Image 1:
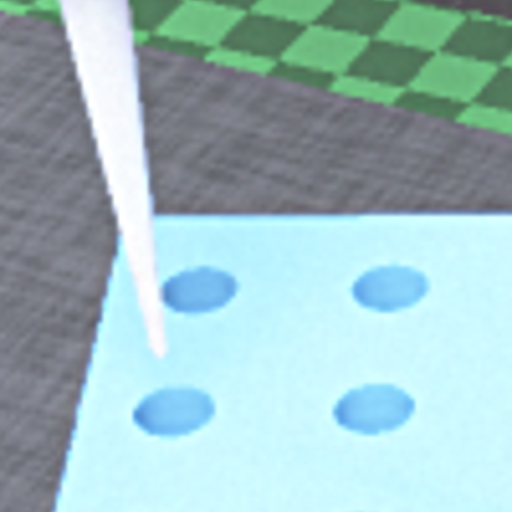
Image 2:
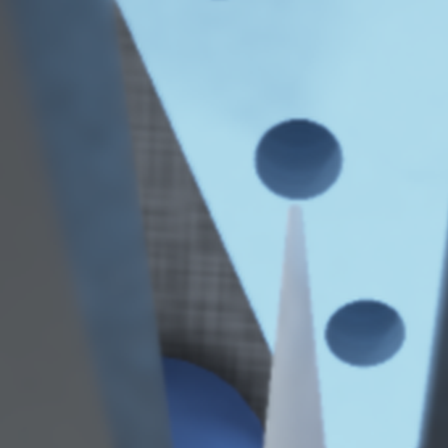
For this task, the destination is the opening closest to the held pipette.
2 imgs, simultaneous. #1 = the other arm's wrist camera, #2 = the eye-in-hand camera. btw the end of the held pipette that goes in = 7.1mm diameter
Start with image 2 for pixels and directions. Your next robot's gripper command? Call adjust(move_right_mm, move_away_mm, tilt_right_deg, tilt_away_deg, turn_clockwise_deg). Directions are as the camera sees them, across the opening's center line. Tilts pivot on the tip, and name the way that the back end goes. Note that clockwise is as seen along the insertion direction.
adjust(0.3, 0.0, 0, 0, 0)
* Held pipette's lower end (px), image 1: (160, 350)
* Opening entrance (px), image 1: (174, 411)
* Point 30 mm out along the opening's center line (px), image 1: (130, 178)
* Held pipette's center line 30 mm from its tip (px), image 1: (114, 109)
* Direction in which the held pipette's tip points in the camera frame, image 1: [0.01, 0.71, 0.70]
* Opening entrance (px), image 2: (298, 160)
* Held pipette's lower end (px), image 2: (295, 210)
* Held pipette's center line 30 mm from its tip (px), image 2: (295, 425)
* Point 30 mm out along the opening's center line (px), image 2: (298, 363)
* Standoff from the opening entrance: 0.8 cm
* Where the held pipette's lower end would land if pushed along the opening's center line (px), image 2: (295, 160)
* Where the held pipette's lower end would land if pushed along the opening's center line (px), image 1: (171, 410)
